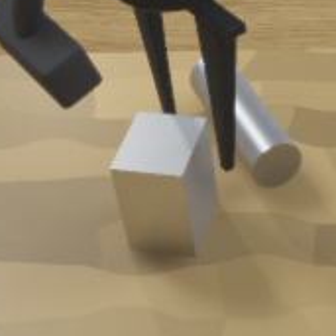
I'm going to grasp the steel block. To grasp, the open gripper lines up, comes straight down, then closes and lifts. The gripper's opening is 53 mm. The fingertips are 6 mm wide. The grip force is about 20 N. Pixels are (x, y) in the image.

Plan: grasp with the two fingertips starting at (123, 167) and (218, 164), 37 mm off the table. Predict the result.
It's held firmly, and lifts cleanly.
